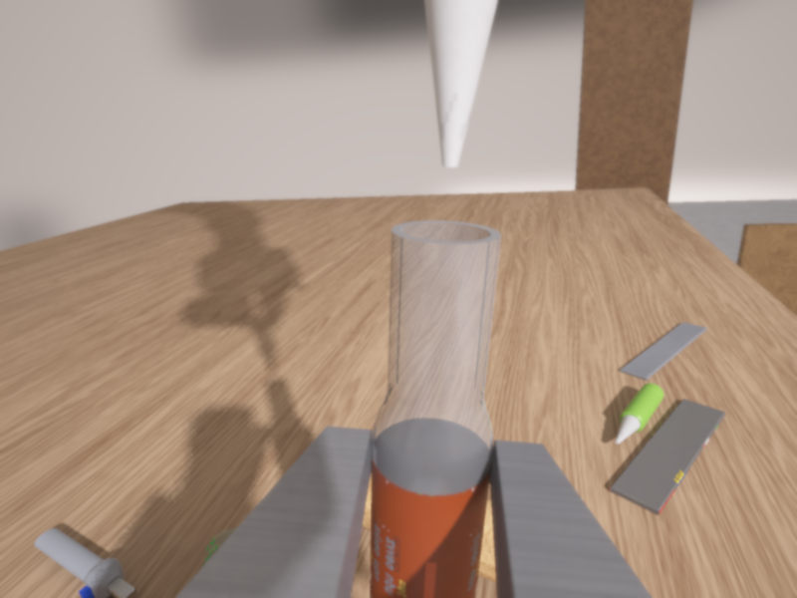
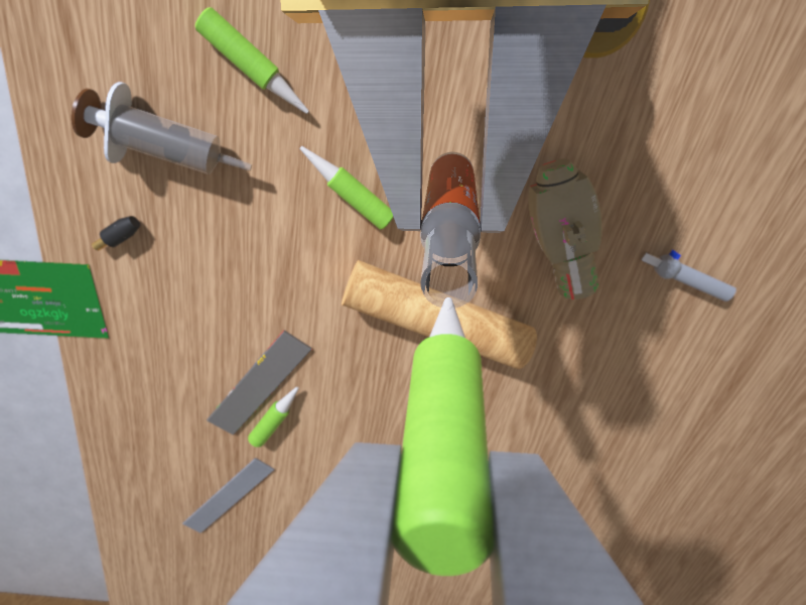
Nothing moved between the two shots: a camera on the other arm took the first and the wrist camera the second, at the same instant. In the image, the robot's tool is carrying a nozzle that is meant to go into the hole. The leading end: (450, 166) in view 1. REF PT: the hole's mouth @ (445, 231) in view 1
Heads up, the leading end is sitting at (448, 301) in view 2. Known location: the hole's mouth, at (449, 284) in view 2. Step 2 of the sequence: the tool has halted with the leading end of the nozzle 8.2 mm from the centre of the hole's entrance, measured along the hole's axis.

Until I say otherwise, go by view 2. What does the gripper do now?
It's lined up and straight, so guide it straight in.
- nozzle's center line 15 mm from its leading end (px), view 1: (458, 30)
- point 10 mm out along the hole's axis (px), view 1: (450, 151)
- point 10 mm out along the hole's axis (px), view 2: (448, 304)
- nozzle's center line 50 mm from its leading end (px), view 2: (444, 473)
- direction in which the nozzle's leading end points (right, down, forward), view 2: [0.09, -0.51, 0.86]
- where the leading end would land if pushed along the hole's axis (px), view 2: (449, 284)
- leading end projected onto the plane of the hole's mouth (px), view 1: (445, 231)
